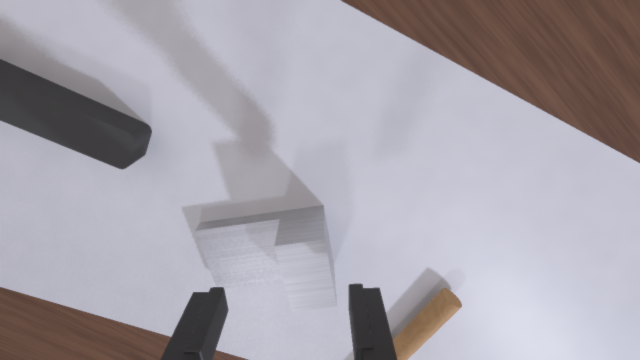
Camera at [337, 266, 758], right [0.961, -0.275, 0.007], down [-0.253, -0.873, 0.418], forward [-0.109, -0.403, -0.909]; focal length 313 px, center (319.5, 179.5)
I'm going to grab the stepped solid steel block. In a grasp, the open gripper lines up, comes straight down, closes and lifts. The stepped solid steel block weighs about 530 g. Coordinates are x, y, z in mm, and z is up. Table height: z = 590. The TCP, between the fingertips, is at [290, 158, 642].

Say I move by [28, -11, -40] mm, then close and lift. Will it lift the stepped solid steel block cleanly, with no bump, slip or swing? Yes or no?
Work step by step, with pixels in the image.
Open fingertips: [293, 251] and [391, 249]
Their height above the table: 12 mm
Way in: a finger hits the stepped solid steel block at [280, 267].
Answer: No
